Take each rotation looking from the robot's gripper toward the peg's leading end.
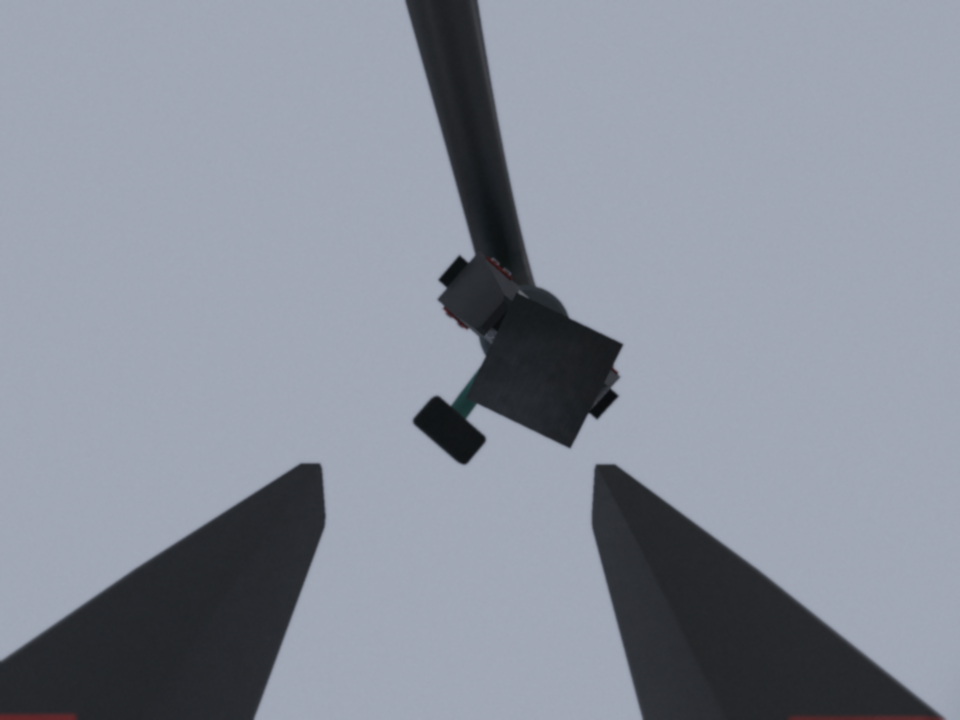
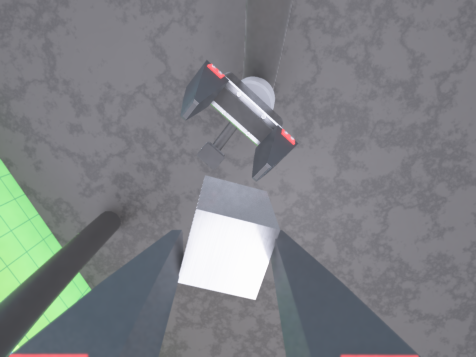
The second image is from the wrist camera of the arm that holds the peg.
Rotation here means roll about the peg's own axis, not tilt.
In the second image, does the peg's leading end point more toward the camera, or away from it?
away
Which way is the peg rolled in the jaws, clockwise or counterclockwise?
clockwise
